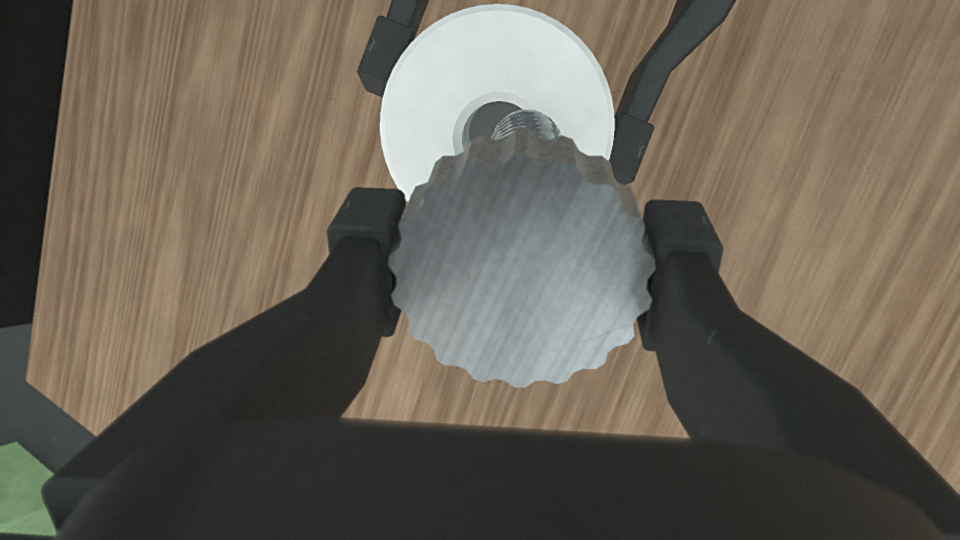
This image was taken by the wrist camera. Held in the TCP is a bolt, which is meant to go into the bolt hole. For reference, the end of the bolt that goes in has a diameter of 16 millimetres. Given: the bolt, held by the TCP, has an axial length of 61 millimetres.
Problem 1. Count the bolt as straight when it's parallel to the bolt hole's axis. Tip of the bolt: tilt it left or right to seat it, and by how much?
Left by 2°

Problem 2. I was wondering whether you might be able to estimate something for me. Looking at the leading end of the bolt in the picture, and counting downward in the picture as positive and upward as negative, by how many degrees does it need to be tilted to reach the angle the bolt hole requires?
+15°

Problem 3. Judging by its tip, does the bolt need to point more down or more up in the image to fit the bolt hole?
down

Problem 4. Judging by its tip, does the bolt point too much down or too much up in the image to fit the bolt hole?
up

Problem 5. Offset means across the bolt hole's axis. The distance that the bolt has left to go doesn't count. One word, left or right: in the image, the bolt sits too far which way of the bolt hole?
right

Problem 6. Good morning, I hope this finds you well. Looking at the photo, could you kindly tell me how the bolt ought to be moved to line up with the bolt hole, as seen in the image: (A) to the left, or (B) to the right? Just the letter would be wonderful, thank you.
A
